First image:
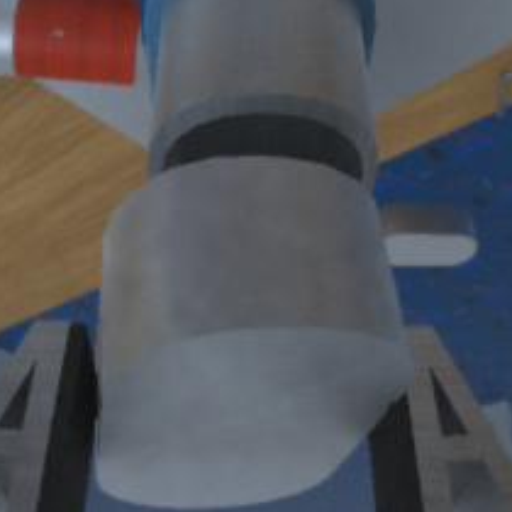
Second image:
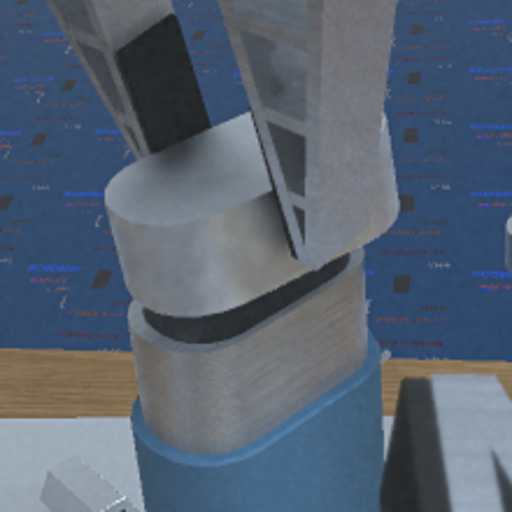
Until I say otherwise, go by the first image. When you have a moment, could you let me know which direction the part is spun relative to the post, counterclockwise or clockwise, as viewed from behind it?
Clockwise
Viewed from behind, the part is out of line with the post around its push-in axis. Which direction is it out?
Clockwise
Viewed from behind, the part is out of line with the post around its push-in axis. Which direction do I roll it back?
Counterclockwise
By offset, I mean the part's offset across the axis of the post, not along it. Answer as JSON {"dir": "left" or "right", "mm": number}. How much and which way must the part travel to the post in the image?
{"dir": "right", "mm": 4.4}
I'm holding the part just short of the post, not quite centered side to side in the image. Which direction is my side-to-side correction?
Rightward.
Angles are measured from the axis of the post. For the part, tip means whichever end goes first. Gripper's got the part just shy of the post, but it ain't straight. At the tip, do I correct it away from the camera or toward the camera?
Toward
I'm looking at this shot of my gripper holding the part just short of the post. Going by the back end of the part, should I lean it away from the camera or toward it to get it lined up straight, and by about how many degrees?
Away from the camera, 2.5°
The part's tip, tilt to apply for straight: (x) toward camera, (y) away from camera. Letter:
x
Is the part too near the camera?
No
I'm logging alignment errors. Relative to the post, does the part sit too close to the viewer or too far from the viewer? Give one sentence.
It sits too far from the viewer.
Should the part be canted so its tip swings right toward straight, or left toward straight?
Right
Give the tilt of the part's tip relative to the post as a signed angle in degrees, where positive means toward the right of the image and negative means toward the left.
-5.5°
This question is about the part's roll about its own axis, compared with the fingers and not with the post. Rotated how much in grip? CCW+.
-9.9°
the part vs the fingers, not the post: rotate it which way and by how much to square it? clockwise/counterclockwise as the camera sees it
counterclockwise, 9.9°
